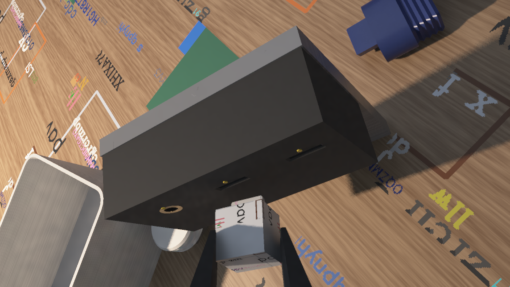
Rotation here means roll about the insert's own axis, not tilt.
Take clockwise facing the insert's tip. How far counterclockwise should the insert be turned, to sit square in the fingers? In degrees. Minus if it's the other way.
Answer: 25
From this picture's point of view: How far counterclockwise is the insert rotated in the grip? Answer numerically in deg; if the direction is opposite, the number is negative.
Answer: 25
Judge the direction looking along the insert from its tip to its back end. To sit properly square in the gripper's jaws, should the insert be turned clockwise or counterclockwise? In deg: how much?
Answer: counterclockwise, 25 degrees
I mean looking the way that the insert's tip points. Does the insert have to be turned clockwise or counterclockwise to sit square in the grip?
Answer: clockwise
